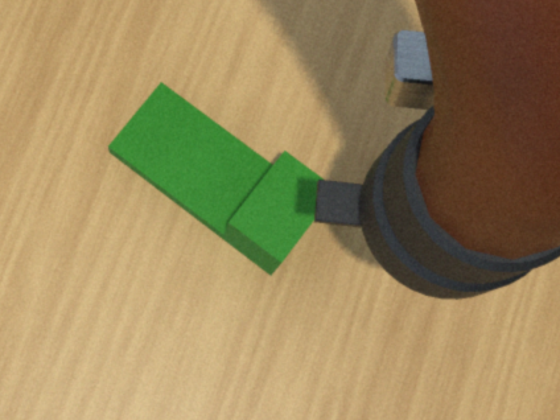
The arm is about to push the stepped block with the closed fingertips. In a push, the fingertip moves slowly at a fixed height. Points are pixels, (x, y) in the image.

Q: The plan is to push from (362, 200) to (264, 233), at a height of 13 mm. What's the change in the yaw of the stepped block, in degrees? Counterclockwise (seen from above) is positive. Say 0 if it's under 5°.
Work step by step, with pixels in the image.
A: In the image, it goes mostly left.
The center of mass is at (242, 192).
The push's line passes below the center of mass.
Pushing left, below the center of mass, turns it clockwise.
Answer: -23
